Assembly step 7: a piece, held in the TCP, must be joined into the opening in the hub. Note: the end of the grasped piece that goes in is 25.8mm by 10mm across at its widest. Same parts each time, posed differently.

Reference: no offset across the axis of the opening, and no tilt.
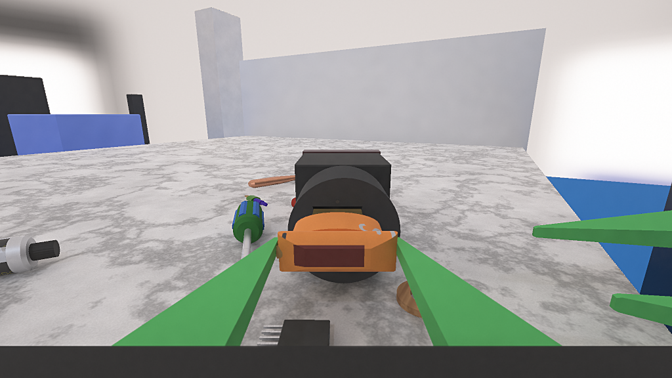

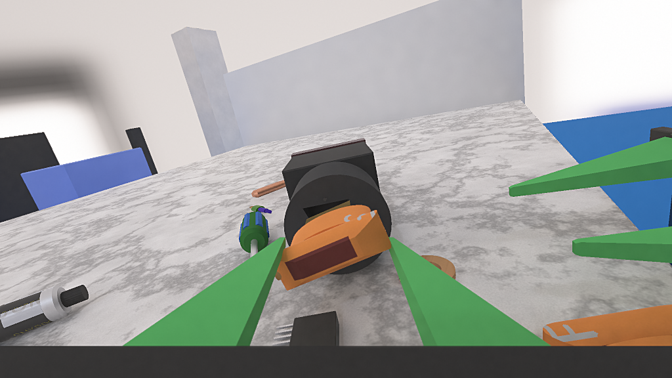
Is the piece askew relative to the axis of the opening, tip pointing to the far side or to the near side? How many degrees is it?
2 deg to the far side
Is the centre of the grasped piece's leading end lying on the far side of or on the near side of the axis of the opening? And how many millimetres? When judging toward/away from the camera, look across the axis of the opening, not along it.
1 mm to the near side
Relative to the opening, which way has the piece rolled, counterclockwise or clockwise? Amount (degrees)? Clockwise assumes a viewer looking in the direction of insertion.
13 deg counterclockwise
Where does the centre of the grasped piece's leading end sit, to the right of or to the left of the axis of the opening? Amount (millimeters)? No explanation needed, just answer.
2 mm right
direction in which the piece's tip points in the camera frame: [0.00, -0.25, 0.97]

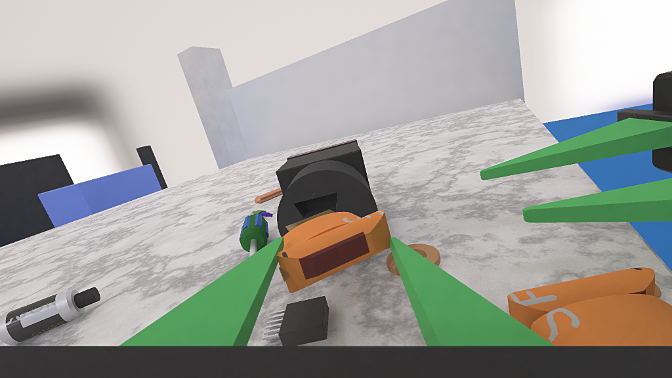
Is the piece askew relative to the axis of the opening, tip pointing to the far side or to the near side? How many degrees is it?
11 deg to the far side
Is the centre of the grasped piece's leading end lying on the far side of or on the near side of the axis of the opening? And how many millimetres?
4 mm to the far side
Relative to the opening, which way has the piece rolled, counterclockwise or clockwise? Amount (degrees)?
1 deg counterclockwise
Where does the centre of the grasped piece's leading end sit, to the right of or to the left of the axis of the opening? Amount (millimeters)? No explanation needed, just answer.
2 mm left
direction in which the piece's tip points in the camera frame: [-0.36, -0.13, 0.93]

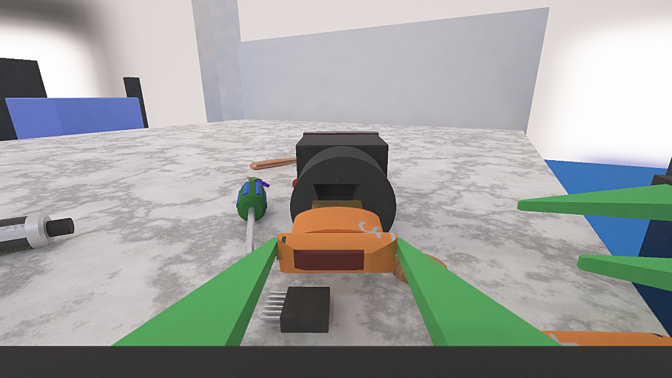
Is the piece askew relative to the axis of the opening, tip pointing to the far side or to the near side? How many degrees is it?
5 deg to the near side
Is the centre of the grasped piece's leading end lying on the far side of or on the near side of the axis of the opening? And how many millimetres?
4 mm to the far side
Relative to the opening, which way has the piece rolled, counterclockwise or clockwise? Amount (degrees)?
0 deg
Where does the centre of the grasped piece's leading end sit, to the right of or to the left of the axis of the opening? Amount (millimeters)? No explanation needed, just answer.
0 mm
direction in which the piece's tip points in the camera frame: [0.00, -0.39, 0.92]

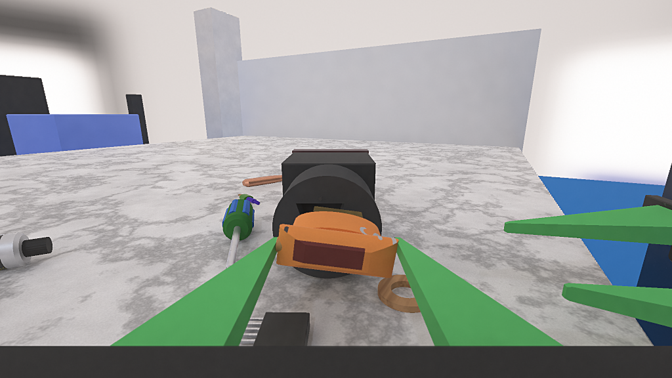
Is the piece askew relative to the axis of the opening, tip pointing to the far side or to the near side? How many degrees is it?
0 deg
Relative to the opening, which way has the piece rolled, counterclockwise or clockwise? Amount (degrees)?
8 deg clockwise
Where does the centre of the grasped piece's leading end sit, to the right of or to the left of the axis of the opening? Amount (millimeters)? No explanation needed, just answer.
9 mm right
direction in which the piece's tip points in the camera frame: [0.00, -0.25, 0.97]

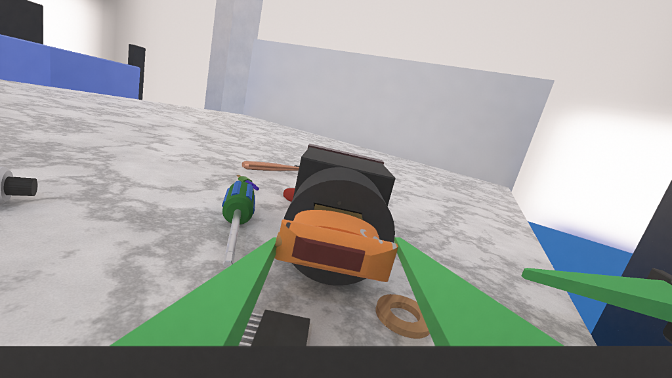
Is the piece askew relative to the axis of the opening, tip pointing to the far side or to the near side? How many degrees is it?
0 deg
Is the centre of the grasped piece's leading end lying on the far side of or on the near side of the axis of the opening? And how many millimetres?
0 mm
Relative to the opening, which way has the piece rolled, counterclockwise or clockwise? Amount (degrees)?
0 deg
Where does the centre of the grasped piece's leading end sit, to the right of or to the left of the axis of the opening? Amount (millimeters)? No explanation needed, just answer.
0 mm
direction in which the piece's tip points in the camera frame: [0.00, -0.25, 0.97]
